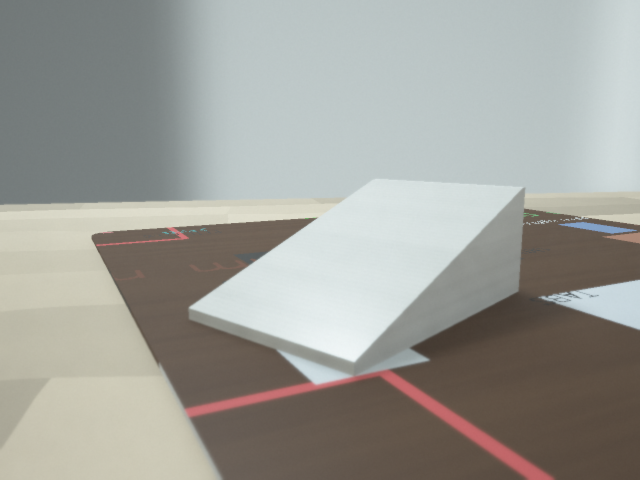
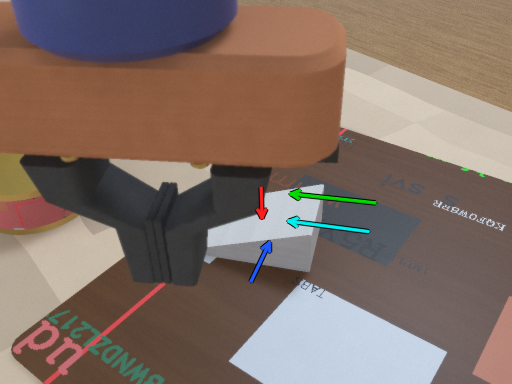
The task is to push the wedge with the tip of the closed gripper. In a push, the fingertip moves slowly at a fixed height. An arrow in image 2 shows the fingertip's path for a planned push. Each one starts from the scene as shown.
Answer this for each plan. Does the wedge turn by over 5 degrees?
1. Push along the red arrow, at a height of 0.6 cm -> Yes.
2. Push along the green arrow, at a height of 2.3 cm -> Yes.
